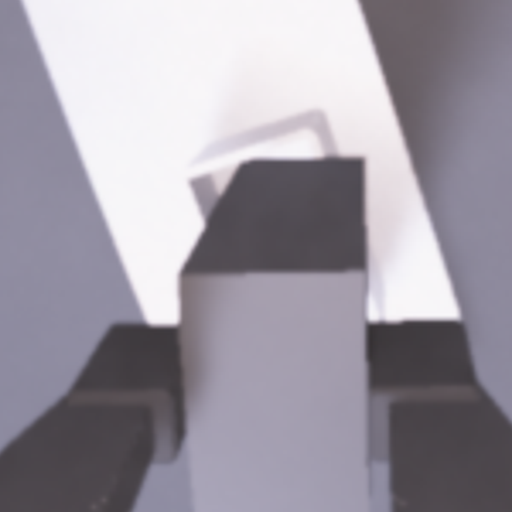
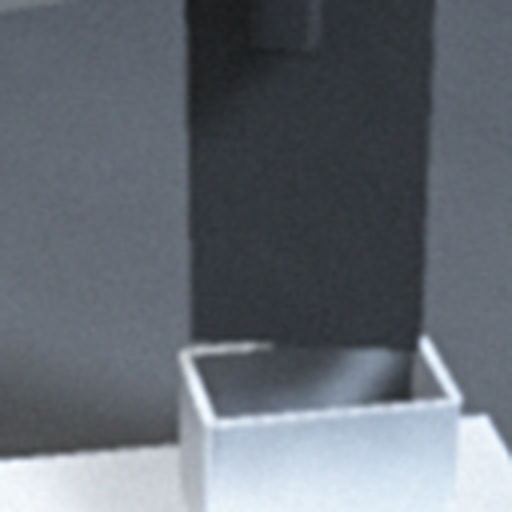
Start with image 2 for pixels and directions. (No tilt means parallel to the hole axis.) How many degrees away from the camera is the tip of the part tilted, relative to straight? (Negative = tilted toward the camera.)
-2°
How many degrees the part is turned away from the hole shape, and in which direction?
17° clockwise
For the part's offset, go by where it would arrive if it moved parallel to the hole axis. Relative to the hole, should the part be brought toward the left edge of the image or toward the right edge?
It should be brought toward the right edge.
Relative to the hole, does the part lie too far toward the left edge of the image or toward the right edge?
It lies too far toward the left edge.
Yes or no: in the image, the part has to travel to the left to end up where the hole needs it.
No
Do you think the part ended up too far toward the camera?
No
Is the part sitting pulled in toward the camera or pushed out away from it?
Pushed out away from the camera, 4.5 mm.
